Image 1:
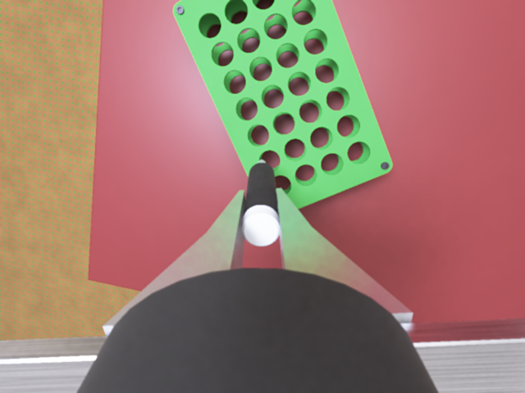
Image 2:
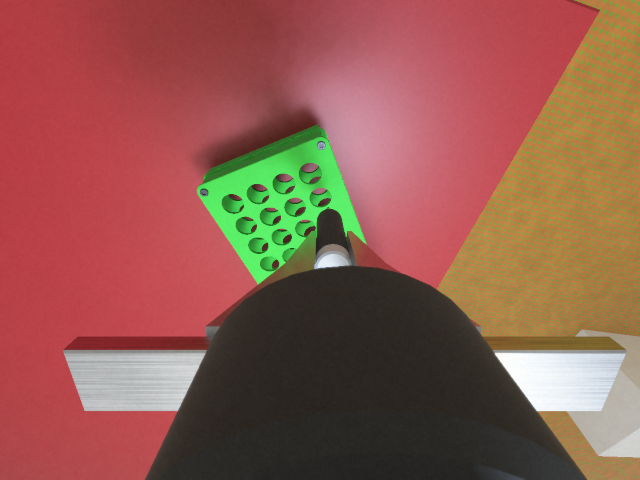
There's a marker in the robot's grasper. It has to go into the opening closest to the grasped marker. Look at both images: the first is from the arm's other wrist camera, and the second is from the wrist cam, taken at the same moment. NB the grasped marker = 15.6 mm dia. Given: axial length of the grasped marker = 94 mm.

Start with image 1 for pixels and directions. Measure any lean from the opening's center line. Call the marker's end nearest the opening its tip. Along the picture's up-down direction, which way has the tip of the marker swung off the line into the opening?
Upward
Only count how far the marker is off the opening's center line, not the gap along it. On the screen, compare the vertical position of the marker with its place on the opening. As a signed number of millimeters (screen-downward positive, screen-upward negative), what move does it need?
+1.9 mm
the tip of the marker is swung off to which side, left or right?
left
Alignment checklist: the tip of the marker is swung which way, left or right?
left
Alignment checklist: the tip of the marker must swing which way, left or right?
right
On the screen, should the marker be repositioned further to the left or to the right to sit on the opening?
It should be repositioned further to the right.
